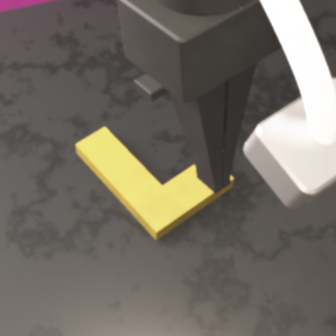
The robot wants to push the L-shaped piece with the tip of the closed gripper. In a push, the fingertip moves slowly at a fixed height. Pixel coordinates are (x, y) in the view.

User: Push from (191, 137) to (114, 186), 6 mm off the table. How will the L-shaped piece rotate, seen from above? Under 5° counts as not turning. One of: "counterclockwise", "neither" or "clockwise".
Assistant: counterclockwise

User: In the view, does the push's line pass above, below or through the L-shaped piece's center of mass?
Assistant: Above it

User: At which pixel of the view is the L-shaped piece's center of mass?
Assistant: (151, 182)

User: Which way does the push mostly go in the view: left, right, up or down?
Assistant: left
